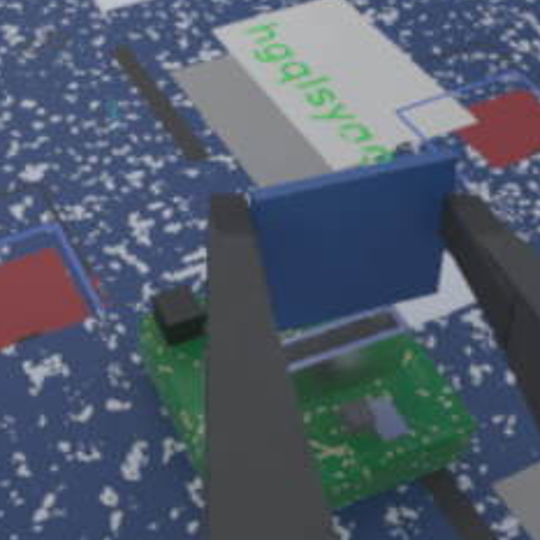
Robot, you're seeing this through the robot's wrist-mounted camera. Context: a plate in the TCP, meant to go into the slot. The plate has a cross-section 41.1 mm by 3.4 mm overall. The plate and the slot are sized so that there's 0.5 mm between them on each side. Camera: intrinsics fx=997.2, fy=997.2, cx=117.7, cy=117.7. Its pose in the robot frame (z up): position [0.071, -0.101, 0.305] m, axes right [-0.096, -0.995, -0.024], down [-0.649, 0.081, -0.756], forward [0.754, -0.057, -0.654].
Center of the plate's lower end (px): (343, 311)
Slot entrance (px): (310, 346)
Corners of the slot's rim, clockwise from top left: (216, 369), (389, 309), (401, 325), (225, 386)
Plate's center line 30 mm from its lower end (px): (353, 195)
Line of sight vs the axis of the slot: 37°
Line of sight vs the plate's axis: 47°
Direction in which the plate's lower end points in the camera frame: [0.06, 0.84, 0.54]
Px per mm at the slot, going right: 4.8
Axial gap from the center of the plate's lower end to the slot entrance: 12 mm
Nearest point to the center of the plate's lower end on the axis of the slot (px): (316, 311)
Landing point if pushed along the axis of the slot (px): (336, 346)
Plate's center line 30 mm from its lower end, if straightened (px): (363, 209)

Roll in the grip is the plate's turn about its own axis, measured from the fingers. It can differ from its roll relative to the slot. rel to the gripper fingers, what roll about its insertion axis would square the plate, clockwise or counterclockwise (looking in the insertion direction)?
clockwise

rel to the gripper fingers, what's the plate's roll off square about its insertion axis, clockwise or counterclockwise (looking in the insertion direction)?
counterclockwise

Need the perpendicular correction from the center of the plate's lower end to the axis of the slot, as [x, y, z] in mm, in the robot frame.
[0.5, 5.7, 0.0]

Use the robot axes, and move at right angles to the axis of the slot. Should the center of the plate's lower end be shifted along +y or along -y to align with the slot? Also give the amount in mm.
+y, 6 mm

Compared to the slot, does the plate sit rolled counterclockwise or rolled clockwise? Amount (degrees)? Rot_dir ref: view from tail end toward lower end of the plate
Clockwise, 5°

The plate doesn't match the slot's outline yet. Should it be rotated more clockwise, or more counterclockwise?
It should be rotated more counterclockwise.

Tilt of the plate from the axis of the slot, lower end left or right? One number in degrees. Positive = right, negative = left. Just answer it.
4

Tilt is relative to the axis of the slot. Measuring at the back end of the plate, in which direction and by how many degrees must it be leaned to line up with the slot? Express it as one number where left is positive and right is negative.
-4°

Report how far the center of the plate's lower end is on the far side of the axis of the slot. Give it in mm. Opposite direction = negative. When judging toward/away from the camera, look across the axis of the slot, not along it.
2

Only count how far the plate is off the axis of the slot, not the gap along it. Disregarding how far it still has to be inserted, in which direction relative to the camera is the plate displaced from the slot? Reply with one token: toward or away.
away

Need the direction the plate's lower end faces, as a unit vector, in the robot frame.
[-0.14, -0.02, -0.99]

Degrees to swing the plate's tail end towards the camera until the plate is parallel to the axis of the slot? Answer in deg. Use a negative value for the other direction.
7

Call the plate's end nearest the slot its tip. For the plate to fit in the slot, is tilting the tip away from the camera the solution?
Yes
